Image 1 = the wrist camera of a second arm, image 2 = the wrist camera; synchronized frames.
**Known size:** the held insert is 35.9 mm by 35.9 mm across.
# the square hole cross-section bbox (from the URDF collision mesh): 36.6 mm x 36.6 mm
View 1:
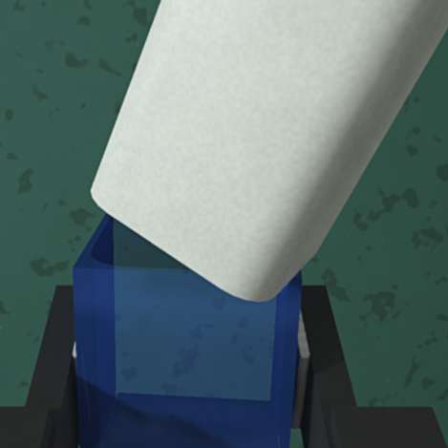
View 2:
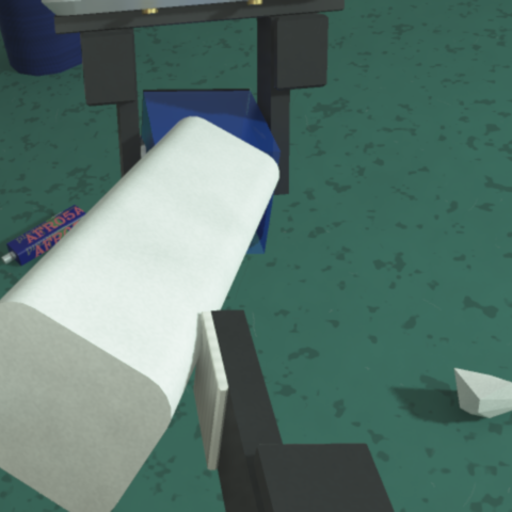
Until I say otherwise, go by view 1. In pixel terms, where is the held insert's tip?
(211, 218)
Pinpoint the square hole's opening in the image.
(193, 234)
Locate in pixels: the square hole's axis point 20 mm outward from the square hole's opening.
(196, 134)
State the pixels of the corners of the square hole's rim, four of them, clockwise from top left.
(118, 204), (282, 210), (293, 274), (82, 264)
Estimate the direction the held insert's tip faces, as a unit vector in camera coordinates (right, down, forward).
[-0.37, 0.80, 0.47]
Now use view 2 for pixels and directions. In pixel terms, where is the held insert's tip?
(208, 185)
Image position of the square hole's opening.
(212, 205)
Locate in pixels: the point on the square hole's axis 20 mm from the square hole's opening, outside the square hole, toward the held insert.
(222, 238)
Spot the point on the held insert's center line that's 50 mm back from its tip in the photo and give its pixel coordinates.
(166, 245)
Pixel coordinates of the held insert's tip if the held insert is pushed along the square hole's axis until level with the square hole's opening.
(204, 173)
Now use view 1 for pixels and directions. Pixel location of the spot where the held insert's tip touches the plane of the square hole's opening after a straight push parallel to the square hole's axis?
(210, 257)
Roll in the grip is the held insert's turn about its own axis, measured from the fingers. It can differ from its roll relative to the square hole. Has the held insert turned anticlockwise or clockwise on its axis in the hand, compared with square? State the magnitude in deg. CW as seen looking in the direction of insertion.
clockwise, 24.4 deg
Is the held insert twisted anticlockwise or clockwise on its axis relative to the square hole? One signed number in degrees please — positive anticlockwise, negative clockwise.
-22.6
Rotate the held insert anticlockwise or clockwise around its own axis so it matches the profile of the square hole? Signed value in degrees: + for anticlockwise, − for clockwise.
22.6
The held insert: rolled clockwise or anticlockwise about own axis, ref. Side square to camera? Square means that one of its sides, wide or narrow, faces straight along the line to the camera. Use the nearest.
clockwise
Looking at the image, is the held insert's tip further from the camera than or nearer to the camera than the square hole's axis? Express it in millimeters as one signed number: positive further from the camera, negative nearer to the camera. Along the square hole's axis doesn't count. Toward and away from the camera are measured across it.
-12.2
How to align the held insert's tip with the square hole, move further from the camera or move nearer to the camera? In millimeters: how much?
further, 12.2 mm
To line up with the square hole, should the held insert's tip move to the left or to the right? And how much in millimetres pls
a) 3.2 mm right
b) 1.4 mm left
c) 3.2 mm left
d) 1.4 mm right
c
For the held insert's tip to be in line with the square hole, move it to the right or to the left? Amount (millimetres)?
left, 3.2 mm
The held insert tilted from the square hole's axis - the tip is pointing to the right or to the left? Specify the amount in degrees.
left, 21.2 deg
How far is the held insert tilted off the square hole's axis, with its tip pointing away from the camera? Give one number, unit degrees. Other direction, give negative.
10.9
